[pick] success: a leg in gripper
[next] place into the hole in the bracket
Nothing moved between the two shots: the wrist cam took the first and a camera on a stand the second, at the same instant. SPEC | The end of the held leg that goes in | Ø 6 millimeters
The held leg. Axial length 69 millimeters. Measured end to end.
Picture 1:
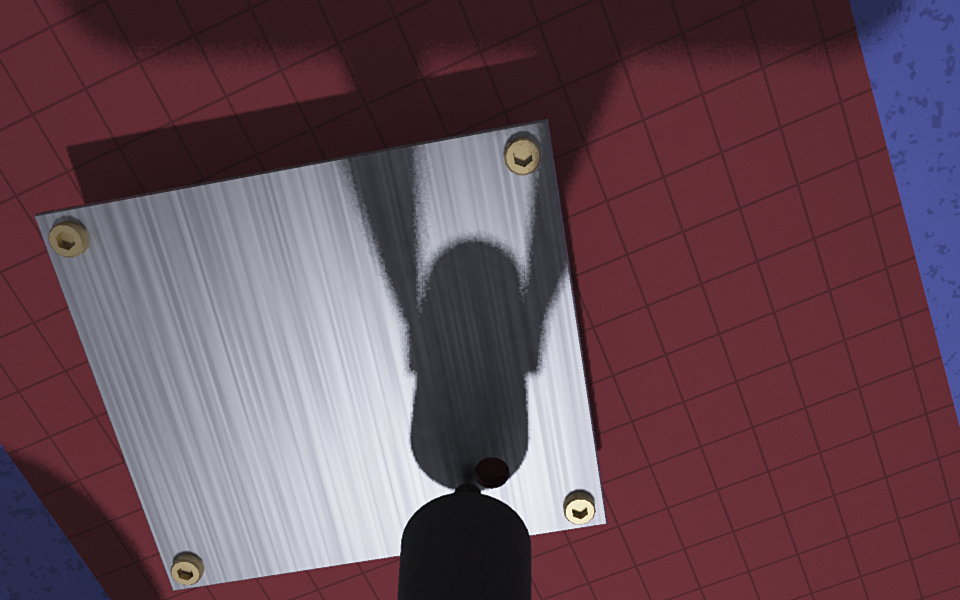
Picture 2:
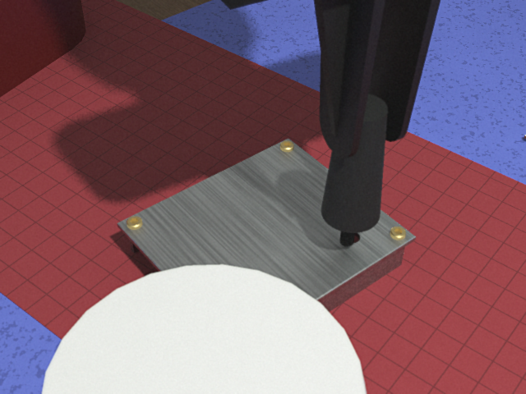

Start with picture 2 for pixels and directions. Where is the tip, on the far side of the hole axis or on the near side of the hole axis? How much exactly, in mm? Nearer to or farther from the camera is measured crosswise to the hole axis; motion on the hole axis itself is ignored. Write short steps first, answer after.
Picture 2: tip at [346, 242], hole at [351, 236]
Picture 1: tip at [467, 495], hole at [491, 473]
Let g be the gap along the axis, d the offset away from picture 2's camera, and s the offset to the right in picture 2
s ≈ -1.7 mm
In picture 2 it looks -2.4 mm out along the axis: 0.7 g + 0.71 d = -2.4
In picture 1 it looks 4.2 mm out along the axis: 0.51 g - 0.66 d + 0.55 s = 4.2
Solving: g = 2.5 mm, d = -5.8 mm
Answer: Near side, 5.8 mm

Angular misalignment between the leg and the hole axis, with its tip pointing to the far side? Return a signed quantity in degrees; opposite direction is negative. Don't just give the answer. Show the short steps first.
Tip at [346, 242]
30 mm back along its center line: [353, 188]
If it were straight, that would be at [353, 188]
The difference has a component of 0.0 px to the far side
At about 1.72 px/mm, that's 0.0 / 1.72 = 0.0 mm
Its tail end leans asin(0.0 / 30) = 0° that way
Answer: 0
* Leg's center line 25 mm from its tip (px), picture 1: [465, 577]
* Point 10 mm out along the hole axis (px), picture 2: [353, 220]
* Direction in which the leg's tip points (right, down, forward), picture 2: [-0.01, 0.73, 0.68]
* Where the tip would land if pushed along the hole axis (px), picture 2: [346, 246]
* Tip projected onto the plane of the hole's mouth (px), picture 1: [467, 488]
